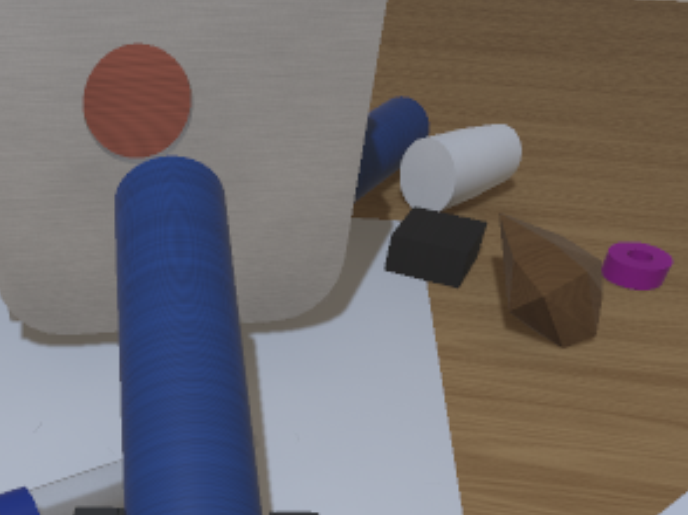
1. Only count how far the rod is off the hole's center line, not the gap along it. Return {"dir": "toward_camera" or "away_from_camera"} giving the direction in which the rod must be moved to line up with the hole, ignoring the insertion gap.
{"dir": "toward_camera"}
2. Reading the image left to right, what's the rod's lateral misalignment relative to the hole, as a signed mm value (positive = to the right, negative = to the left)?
+1.1 mm
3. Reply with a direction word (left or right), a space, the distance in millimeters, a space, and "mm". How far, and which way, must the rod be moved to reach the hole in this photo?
left 1.1 mm
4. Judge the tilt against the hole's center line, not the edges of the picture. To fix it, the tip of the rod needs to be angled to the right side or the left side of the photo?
It needs to be angled to the left side.
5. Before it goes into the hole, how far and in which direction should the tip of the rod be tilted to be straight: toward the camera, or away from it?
16.7° away from the camera
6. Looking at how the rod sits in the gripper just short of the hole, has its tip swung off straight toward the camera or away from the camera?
Its tip has swung 16.7° toward the camera.
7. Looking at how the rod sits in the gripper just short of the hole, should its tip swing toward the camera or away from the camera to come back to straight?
Its tip should swing 16.7° away from the camera.
